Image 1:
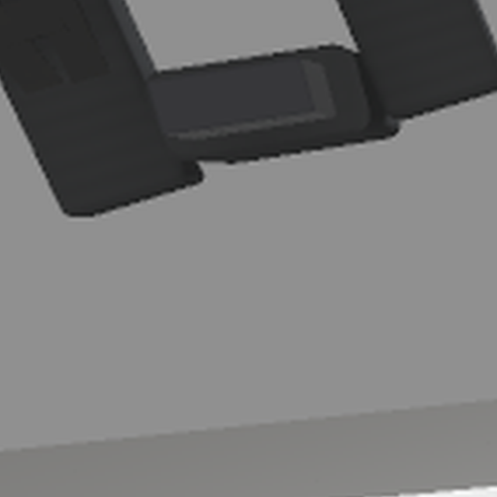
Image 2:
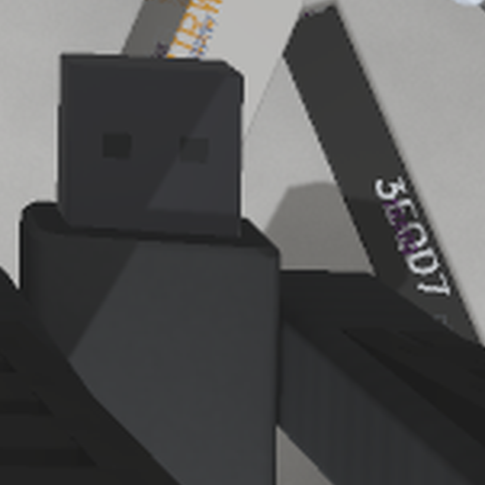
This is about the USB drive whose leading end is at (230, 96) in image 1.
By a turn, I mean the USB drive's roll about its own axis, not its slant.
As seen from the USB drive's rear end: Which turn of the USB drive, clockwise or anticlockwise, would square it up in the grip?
clockwise
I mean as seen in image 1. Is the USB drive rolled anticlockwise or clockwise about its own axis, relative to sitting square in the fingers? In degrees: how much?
8° clockwise
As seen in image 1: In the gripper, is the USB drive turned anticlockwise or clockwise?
clockwise
